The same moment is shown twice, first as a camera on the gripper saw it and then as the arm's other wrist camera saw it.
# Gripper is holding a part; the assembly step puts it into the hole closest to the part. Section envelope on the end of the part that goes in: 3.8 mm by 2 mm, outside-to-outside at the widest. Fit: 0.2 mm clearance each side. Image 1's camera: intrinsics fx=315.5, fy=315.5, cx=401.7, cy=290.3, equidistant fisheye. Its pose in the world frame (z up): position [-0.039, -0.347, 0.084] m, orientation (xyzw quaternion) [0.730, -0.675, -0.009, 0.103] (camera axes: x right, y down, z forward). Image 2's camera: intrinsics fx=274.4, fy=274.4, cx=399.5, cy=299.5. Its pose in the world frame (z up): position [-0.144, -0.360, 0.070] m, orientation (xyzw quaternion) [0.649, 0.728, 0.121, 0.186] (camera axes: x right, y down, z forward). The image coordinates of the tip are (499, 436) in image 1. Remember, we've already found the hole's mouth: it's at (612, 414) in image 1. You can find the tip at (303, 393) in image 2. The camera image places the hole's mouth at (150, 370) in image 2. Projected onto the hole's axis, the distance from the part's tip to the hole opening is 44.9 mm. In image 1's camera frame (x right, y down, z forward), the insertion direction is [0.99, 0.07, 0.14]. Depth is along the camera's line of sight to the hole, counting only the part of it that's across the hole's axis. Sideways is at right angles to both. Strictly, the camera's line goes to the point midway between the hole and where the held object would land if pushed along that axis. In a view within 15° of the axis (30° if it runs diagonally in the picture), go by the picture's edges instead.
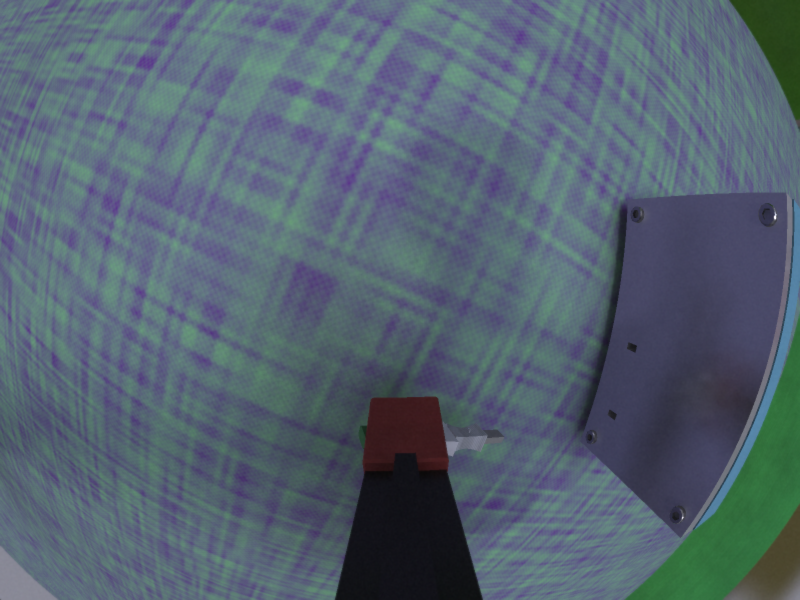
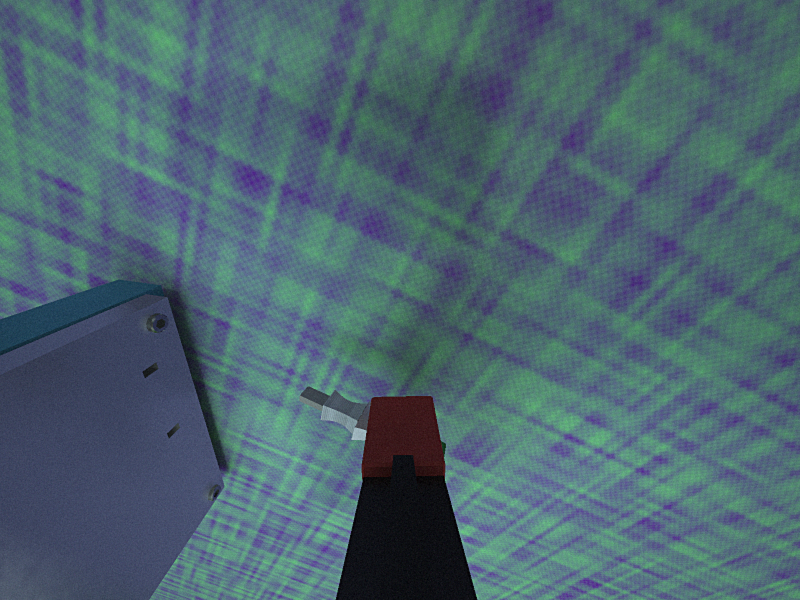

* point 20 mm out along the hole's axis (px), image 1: (569, 422)
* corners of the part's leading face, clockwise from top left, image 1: (497, 429), (504, 436), (502, 442), (495, 435)
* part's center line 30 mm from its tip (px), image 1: (399, 438)
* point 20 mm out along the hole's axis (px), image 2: (217, 380)
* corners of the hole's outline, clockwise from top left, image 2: (142, 371), (156, 362), (158, 368), (144, 378)
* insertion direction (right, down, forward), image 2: [-0.99, -0.13, 0.07]
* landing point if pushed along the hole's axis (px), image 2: (147, 368)
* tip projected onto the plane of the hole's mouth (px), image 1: (612, 418)
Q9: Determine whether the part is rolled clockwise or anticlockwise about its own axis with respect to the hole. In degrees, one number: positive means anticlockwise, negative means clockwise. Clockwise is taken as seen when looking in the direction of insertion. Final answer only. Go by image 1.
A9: -1
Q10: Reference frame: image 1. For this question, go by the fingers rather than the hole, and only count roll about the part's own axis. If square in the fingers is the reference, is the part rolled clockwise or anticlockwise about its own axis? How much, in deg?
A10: anticlockwise, 5 degrees
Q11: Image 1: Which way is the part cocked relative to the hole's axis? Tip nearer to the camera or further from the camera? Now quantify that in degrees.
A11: further, 14 degrees
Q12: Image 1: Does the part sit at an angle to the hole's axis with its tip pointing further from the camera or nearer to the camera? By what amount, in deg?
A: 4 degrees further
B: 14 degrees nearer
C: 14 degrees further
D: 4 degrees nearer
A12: C
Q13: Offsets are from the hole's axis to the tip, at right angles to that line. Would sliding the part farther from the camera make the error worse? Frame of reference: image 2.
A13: No
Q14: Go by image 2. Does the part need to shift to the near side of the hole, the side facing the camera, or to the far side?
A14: far
